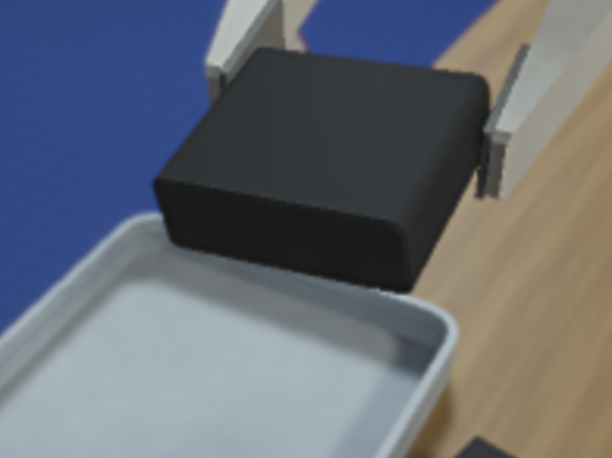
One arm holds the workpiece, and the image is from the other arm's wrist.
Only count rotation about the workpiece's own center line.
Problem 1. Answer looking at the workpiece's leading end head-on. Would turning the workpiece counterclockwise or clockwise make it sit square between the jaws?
clockwise

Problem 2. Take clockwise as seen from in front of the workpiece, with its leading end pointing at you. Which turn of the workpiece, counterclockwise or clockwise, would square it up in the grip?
clockwise

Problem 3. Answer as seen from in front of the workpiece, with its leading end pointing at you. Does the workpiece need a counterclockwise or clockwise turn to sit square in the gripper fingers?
clockwise

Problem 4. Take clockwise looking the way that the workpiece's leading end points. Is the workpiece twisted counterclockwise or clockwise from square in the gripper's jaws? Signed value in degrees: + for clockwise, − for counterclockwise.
+8
